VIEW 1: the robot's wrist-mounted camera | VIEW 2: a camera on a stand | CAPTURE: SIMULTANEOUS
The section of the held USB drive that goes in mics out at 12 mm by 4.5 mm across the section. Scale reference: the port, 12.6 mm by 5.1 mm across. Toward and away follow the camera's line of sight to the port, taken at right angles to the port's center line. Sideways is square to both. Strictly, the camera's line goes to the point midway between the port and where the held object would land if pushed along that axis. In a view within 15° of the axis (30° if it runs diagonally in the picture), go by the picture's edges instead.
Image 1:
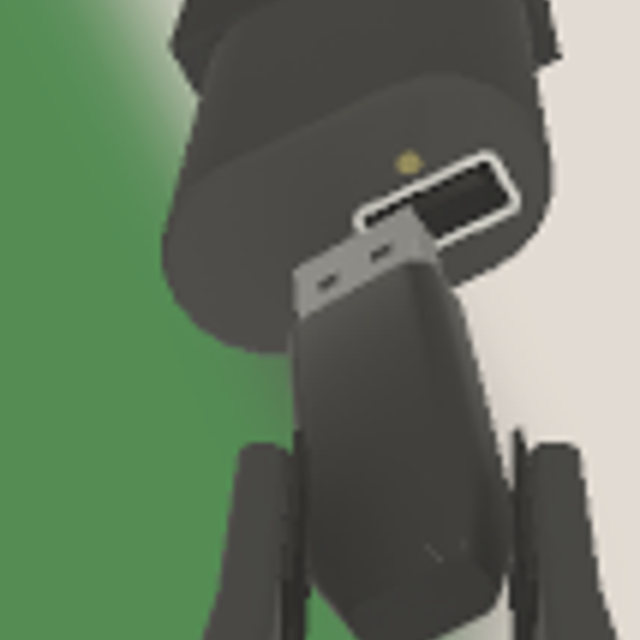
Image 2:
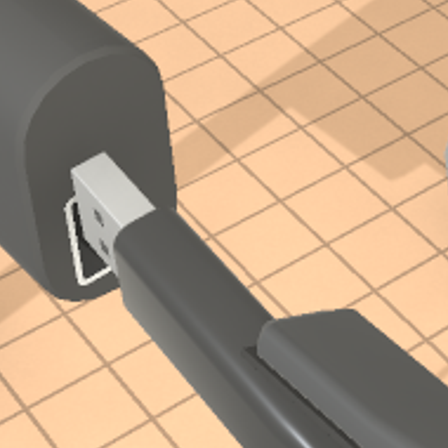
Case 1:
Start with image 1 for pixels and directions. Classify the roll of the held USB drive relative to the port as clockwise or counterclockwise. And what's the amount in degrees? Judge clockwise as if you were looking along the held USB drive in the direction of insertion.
Counterclockwise, 3°

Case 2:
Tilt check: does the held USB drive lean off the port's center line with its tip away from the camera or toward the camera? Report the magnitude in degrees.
Toward, 1°

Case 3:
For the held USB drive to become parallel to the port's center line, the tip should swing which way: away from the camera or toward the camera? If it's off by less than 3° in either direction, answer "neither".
neither

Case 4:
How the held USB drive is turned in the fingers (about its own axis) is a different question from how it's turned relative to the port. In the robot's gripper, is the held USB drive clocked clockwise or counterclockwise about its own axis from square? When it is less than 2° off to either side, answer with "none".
Counterclockwise

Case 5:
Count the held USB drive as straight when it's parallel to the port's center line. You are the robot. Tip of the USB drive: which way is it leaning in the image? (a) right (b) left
b

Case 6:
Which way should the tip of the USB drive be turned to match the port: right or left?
Right

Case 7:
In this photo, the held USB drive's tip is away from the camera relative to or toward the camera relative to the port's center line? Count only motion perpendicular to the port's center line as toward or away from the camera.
Away

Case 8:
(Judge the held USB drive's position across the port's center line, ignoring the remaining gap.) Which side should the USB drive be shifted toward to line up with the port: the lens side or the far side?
the lens side

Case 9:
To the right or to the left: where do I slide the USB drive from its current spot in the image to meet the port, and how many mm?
To the right, 6.4 mm

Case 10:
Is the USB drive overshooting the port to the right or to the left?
left
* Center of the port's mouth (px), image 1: [437, 211]
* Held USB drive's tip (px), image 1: [363, 255]
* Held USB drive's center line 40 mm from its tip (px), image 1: [408, 523]
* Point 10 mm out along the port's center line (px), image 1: [438, 262]
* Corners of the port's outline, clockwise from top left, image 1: [360, 217], [488, 157], [513, 204], [387, 262]
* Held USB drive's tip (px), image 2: [93, 194]
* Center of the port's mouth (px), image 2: [95, 232]
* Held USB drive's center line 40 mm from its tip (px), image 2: [289, 418]
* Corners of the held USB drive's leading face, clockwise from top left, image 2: [69, 168], [104, 149], [116, 219], [83, 238]
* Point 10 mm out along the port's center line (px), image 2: [143, 276]
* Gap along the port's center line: 1.6 mm
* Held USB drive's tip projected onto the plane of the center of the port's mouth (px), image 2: [86, 187]
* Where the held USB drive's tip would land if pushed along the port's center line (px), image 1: [364, 247]

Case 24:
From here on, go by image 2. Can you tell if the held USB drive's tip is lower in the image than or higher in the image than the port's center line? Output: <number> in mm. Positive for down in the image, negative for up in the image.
-3.1
